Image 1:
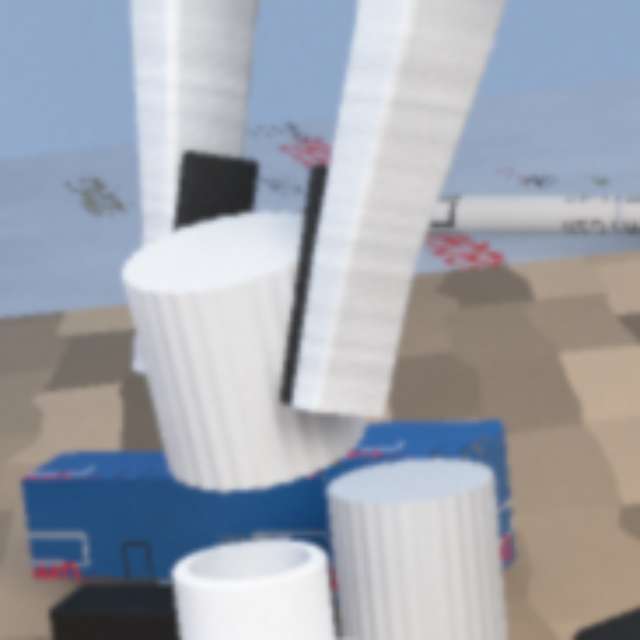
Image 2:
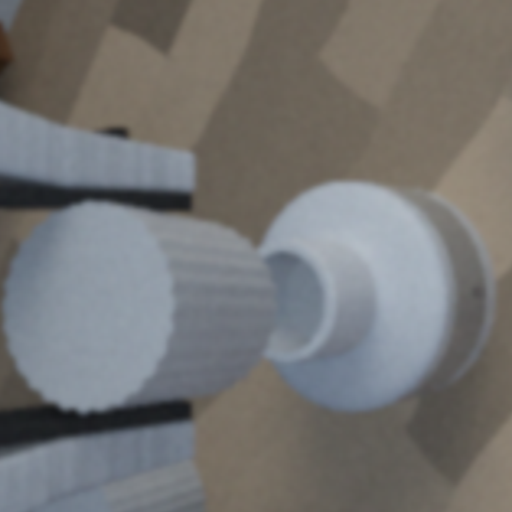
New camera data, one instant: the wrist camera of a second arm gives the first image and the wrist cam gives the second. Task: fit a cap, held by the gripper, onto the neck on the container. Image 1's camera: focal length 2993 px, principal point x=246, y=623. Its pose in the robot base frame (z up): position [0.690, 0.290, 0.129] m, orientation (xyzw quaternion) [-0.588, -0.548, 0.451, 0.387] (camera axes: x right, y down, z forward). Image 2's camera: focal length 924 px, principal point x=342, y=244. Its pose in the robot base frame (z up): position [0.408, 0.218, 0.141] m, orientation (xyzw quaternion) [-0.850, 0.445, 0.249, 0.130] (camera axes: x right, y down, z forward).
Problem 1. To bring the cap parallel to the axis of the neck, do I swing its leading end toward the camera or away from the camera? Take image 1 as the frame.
toward

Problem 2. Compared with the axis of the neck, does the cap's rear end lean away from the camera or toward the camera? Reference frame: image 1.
toward

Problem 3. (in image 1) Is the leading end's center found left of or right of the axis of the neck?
right

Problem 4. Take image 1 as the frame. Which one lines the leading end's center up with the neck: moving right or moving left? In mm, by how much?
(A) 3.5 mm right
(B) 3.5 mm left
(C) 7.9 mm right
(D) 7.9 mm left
B

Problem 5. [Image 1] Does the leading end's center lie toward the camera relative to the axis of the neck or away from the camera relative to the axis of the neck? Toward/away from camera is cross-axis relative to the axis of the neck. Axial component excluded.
away

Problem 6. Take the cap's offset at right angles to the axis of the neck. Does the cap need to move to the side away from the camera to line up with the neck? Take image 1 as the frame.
No
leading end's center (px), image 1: x=266, y=445
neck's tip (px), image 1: x=249, y=561
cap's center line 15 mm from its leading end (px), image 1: x=239, y=326
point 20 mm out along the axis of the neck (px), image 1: x=230, y=393
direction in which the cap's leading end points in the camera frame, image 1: [0.21, 0.87, 0.44]
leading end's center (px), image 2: x=199, y=308
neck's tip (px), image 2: x=282, y=302
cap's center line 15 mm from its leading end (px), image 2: x=134, y=306
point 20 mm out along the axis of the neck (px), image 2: x=188, y=310
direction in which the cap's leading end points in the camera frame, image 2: [0.38, 0.08, 0.92]
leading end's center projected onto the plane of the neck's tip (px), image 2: x=258, y=303
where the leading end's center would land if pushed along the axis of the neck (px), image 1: x=278, y=552

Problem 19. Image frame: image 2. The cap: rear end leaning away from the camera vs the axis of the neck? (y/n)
no

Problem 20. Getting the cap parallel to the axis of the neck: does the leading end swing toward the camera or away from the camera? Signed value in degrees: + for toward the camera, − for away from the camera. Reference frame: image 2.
+11

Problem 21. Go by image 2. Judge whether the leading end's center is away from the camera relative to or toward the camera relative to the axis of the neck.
away

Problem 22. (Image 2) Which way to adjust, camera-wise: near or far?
Near.
